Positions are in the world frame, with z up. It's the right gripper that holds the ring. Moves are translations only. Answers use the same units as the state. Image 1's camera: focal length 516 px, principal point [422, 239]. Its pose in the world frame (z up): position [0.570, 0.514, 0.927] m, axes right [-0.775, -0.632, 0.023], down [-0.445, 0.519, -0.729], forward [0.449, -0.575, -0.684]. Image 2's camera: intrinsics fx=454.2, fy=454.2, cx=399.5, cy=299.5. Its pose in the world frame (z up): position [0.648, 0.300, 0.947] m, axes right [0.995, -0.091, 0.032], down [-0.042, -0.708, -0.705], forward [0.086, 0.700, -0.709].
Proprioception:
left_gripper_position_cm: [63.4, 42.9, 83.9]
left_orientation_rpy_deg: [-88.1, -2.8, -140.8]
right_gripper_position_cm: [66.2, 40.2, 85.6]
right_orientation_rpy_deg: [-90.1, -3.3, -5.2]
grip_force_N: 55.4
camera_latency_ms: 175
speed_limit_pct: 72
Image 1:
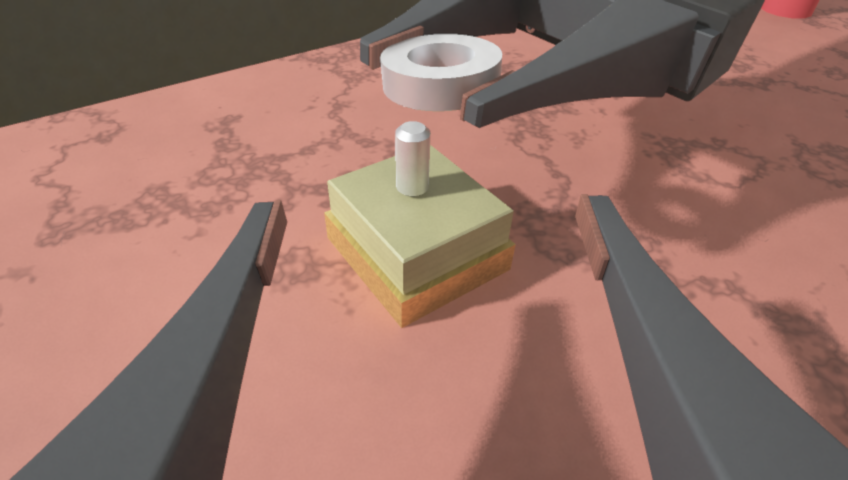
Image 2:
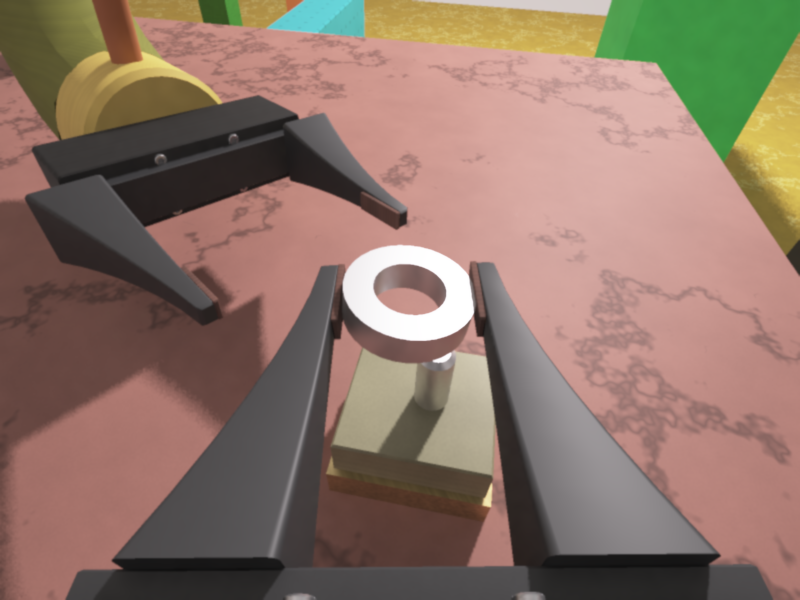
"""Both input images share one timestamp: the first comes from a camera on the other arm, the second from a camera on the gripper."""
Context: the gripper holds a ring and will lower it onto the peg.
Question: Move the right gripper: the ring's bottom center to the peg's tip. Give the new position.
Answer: [67.3, 40.2, 83.7]
